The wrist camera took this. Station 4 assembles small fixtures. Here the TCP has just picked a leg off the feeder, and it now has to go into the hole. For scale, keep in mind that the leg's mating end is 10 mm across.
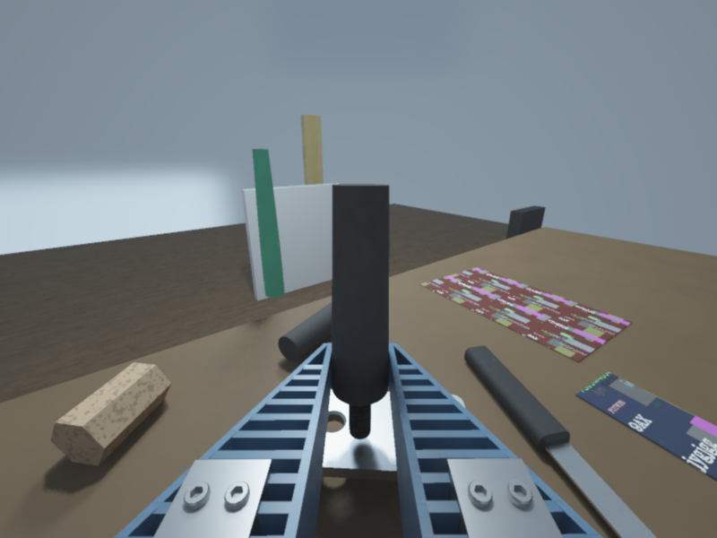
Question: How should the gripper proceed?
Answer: Swing the leg's back end 3.5 deg toward the camera, pivoting on its tip. Shift the leg 12 mm left and 11 mm away from the camera. Then push it straight in.
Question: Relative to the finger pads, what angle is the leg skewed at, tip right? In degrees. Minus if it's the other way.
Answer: 0.0
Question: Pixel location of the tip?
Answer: (359, 431)
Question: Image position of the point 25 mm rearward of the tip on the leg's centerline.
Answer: (360, 382)
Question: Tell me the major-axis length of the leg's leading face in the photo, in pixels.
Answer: 22
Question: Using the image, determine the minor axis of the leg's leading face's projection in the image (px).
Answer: 17
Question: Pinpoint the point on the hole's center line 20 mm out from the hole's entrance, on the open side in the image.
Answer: (331, 387)
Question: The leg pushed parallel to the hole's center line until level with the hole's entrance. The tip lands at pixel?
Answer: (359, 439)
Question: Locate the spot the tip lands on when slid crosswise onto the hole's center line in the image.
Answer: (332, 412)
